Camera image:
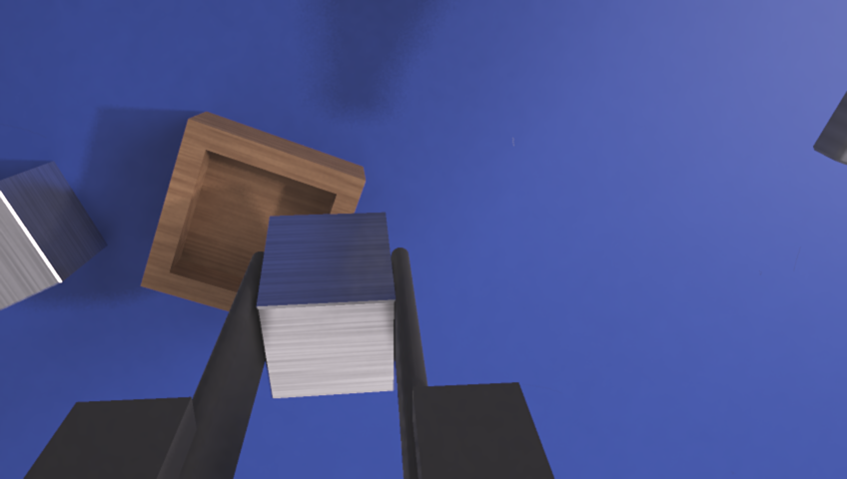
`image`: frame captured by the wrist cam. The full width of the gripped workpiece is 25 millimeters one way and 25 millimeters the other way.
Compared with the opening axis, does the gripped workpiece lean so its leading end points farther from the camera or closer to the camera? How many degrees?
19.3° closer
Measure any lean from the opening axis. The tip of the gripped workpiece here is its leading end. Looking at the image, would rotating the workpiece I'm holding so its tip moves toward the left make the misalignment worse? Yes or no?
Yes
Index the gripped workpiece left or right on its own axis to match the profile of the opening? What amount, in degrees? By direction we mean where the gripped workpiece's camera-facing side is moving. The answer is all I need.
21.3° right
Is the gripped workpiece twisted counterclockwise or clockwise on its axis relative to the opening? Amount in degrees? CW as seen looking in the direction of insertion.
21.3° counterclockwise
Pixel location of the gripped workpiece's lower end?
[331, 258]
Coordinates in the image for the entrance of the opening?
[252, 233]
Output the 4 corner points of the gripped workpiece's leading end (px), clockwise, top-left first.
[269, 215], [385, 211], [385, 296], [281, 301]
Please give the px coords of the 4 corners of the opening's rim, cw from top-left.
[205, 149], [336, 194], [296, 310], [169, 272]
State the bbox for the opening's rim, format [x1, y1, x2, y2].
[169, 149, 336, 310]
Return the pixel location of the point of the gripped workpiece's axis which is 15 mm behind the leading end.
[330, 302]
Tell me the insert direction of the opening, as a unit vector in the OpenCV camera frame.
[-0.12, -0.28, 0.95]
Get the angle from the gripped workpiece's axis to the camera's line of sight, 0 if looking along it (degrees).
38.0
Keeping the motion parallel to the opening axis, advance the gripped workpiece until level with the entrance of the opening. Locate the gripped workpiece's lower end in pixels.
[332, 244]
